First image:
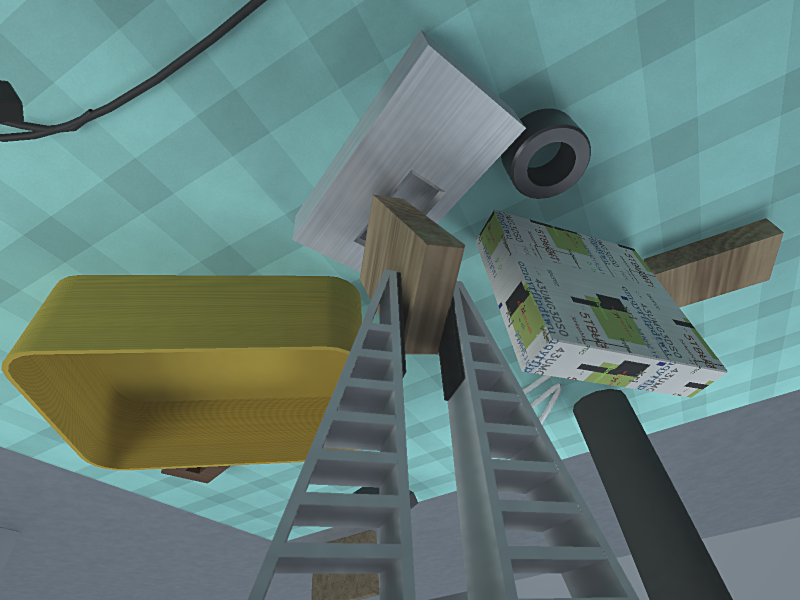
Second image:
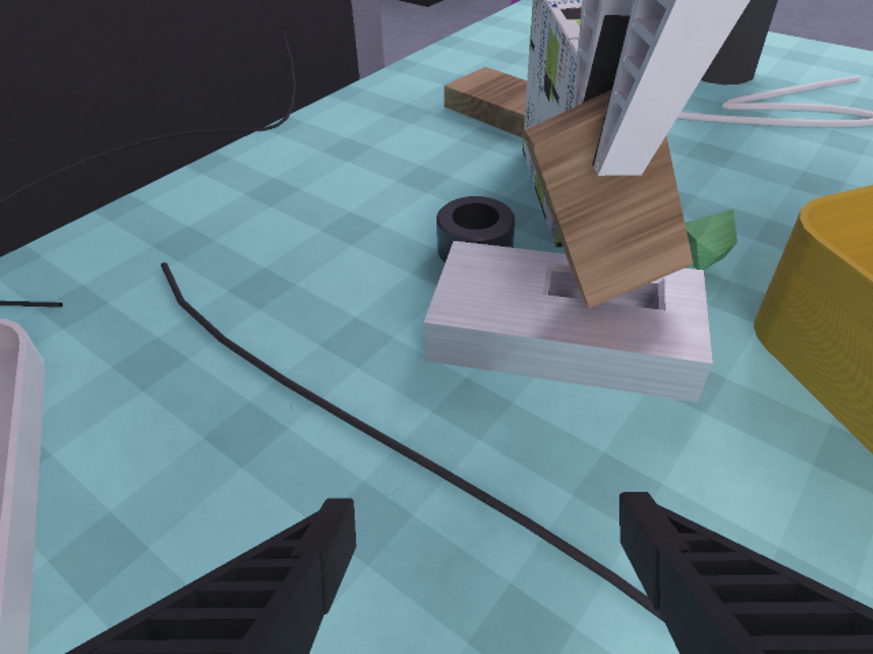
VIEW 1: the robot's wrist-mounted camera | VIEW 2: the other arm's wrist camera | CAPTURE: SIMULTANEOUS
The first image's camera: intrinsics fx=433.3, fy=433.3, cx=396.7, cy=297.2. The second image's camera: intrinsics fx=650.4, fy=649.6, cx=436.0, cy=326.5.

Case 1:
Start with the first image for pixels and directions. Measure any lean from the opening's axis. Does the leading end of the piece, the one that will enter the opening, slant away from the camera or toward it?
away

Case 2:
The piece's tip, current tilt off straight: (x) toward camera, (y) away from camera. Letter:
y

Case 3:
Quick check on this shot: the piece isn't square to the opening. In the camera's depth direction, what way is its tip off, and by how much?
Away from the camera, 18°

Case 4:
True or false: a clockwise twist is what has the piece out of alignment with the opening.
False

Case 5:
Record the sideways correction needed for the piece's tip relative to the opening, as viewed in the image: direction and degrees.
Right, 13°

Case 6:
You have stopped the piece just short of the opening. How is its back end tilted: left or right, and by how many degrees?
Right, 13°

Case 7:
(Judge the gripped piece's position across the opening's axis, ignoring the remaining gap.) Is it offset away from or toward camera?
Away

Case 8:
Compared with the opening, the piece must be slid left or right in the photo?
Right

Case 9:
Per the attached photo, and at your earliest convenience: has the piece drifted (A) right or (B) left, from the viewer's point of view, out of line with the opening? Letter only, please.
B

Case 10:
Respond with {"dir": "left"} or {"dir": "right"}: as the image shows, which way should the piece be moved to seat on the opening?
{"dir": "right"}
